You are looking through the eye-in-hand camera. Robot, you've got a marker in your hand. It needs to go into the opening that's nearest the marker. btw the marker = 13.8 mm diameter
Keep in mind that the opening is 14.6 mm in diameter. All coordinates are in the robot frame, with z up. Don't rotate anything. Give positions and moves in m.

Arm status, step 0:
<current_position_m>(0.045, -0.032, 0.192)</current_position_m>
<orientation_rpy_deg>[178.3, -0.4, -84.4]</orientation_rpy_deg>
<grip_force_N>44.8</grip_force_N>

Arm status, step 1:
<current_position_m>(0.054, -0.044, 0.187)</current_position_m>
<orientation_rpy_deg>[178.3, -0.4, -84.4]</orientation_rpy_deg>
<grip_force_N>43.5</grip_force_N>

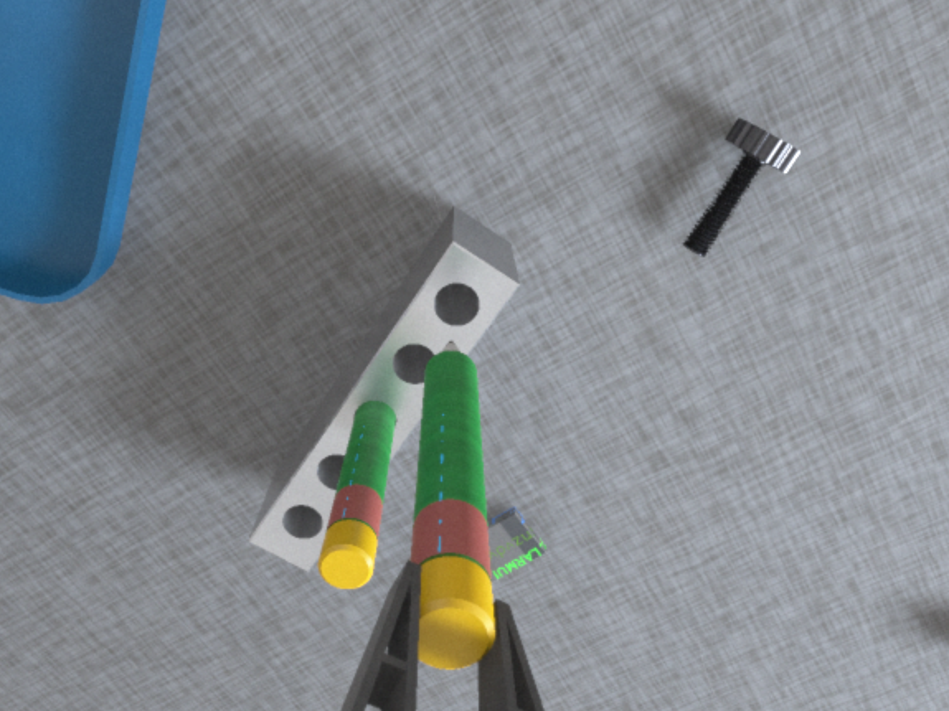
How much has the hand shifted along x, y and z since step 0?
(0.009, -0.012, -0.005)

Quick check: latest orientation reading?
[178.3, -0.4, -84.4]
